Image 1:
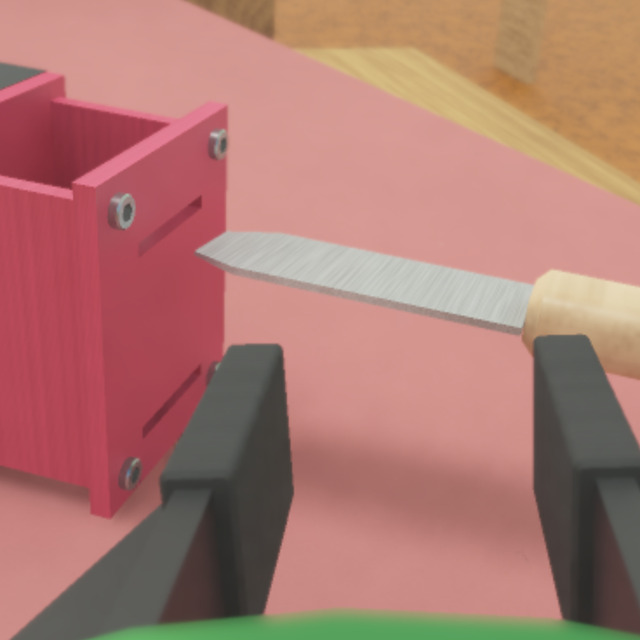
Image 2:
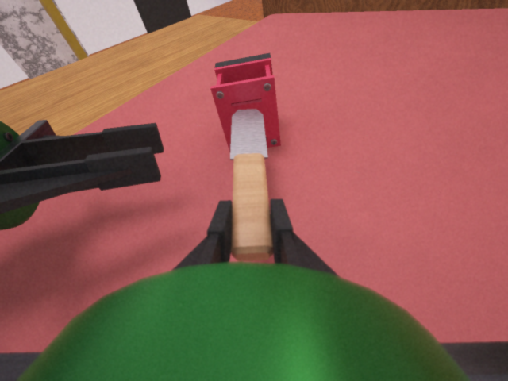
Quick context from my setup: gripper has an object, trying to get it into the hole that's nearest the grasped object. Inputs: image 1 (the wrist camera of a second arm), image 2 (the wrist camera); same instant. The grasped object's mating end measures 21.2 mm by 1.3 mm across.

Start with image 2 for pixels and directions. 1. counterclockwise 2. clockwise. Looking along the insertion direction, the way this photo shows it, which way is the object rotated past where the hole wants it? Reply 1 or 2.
2
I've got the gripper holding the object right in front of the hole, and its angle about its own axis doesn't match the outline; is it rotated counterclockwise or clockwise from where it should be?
It's rotated 8° clockwise from where it should be.
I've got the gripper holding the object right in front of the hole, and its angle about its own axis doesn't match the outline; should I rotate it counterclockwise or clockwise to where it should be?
Rotate it 8° counterclockwise.
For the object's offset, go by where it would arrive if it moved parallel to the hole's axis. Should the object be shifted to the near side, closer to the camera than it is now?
Yes
